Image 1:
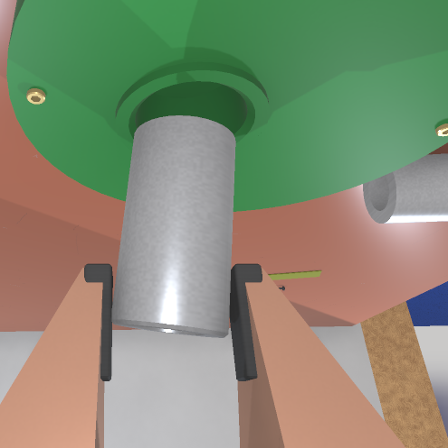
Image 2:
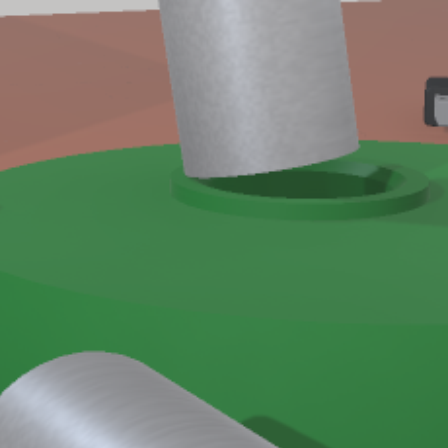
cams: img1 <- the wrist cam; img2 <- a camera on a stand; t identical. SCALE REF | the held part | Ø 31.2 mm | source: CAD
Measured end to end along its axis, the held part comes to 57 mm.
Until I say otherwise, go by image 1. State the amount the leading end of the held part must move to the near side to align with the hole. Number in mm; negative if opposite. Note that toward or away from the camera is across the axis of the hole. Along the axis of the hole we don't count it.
+4.3
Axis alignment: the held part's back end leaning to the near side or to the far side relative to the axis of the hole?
far side
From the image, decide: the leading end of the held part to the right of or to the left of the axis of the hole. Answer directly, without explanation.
left
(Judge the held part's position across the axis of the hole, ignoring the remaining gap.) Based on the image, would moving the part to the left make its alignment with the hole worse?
Yes
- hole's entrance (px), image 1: (190, 124)
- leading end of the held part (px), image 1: (183, 141)
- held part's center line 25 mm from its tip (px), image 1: (177, 218)
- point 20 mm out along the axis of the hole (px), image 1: (195, 181)
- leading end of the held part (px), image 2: (271, 160)
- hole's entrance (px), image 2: (299, 177)
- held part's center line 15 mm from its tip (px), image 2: (259, 75)
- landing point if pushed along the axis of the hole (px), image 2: (271, 176)
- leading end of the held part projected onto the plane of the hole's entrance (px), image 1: (183, 133)
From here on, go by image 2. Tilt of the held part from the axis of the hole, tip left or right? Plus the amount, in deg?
10 degrees right
